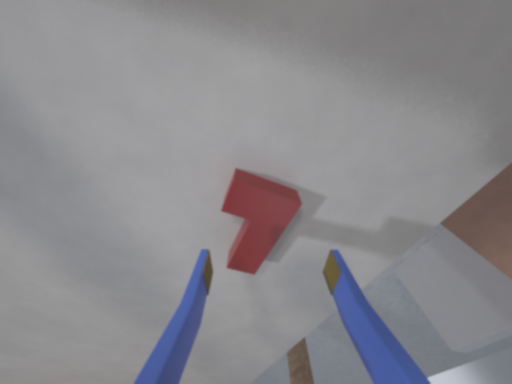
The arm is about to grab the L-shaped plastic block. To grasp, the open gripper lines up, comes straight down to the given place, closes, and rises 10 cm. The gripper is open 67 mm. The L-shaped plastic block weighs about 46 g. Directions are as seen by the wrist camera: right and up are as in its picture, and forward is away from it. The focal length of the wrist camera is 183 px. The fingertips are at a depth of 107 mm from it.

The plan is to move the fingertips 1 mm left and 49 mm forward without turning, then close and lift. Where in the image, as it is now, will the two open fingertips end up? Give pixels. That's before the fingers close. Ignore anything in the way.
(224, 238) and (302, 238)

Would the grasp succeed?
Yes
